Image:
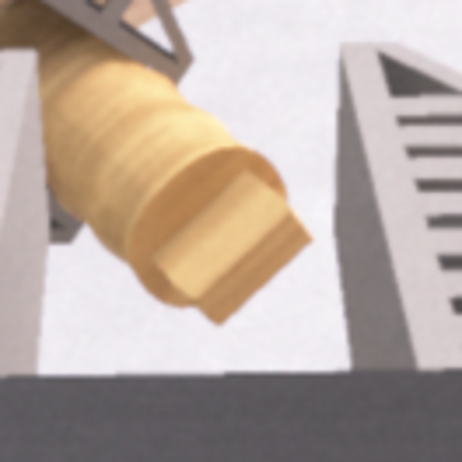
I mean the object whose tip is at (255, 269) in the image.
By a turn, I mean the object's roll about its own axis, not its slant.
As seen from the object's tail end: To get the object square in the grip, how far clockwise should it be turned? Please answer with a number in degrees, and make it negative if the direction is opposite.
17
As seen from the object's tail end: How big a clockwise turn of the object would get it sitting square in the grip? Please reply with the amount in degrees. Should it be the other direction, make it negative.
17
